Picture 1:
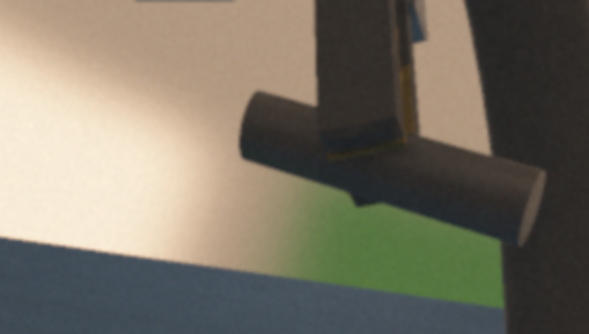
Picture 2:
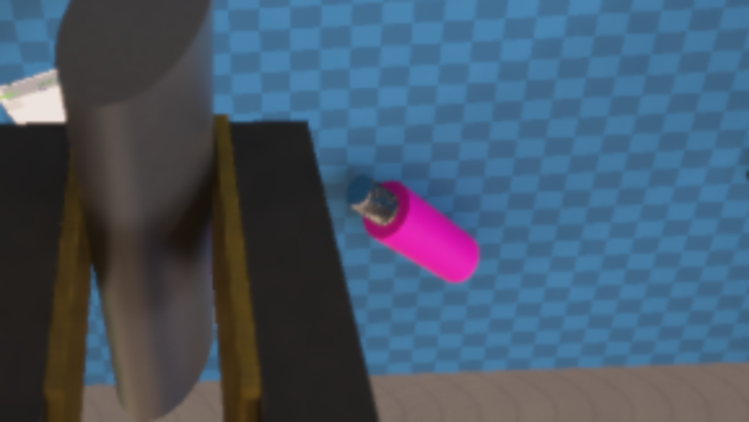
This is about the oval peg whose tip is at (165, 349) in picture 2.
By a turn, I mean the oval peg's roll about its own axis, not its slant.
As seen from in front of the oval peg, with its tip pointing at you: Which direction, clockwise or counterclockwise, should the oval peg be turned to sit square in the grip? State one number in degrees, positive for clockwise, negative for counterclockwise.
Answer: +29
